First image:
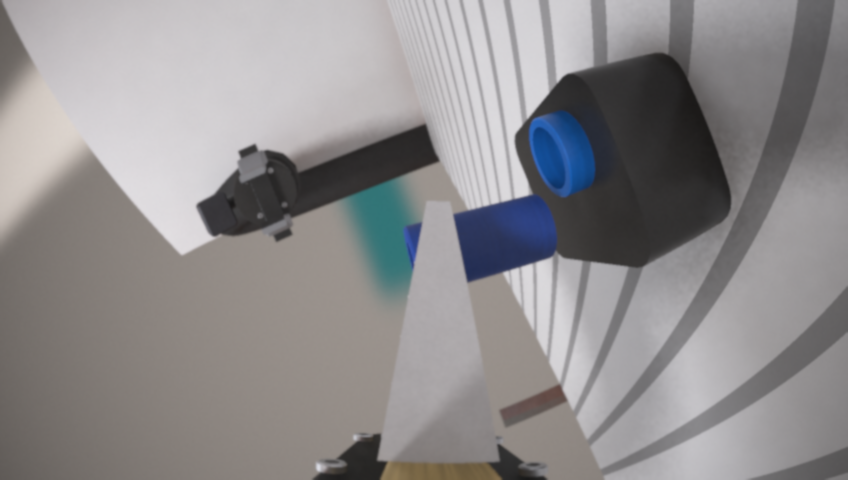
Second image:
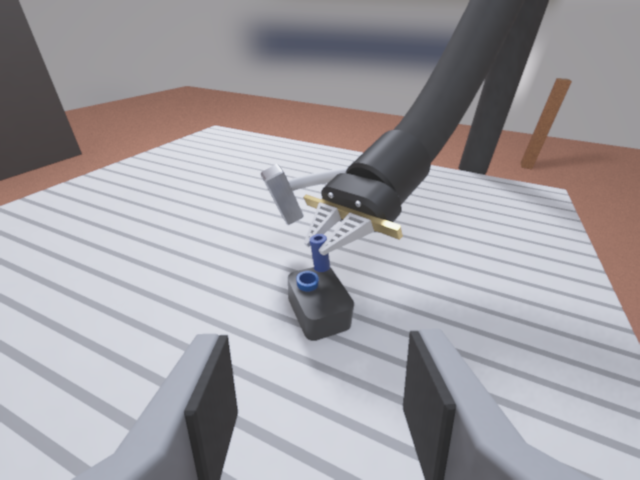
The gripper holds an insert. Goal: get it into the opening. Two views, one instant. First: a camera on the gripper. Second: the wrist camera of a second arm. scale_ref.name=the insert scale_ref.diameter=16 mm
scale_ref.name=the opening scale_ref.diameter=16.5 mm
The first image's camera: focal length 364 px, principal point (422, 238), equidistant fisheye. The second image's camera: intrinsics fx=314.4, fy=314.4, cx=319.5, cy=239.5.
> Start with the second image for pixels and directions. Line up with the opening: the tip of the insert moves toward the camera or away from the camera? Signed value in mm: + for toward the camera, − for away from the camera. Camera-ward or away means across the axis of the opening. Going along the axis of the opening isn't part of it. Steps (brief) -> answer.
The second image: tip at (322, 266), opening at (307, 278)
The first image: tip at (540, 226), opening at (548, 158)
Let g be the gap along the axis, d the offset away from the second image's camera, and s the offset to the right in the second image
s ≈ 13.3 mm
In the second image it looks 10.9 mm out along the axis: 0.74 g + 0.67 d - 0.02 s = 10.9
In the first image it looks 7.4 mm out along the axis: 0.92 g - 0.37 d + 0.12 s = 7.4
Solving: g = 9.0 mm, d = 6.7 mm
Answer: 6.7

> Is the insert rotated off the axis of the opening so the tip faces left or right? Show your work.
Tip at (322, 266)
30 mm back along its center line: (318, 239)
If it were straight, that would be at (323, 241)
The difference has a component of 5.1 px left
At about 1.12 px/mm, that's 5.1 / 1.12 = 4.6 mm
Its rear end leans asin(4.6 / 30) = 9° that way, so its tip points right
Answer: Right

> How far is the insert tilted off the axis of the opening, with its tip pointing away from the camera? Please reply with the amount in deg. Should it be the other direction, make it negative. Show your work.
If it were straight, the insert would be seen about 50° from end-on
It's seen about 54° from end-on
Its rear end leans 54 - 50 = 4° away from the camera, so its tip points toward the camera
Answer: -4
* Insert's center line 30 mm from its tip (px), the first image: (420, 259)
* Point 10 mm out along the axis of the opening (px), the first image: (513, 171)
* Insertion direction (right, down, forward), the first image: [0.93, -0.36, -0.01]
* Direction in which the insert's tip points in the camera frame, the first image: [0.96, -0.25, 0.11]
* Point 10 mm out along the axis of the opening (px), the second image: (307, 270)
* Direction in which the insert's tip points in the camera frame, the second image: [0.11, 0.84, 0.52]
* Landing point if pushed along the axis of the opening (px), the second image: (321, 273)
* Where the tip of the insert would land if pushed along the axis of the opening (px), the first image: (571, 213)
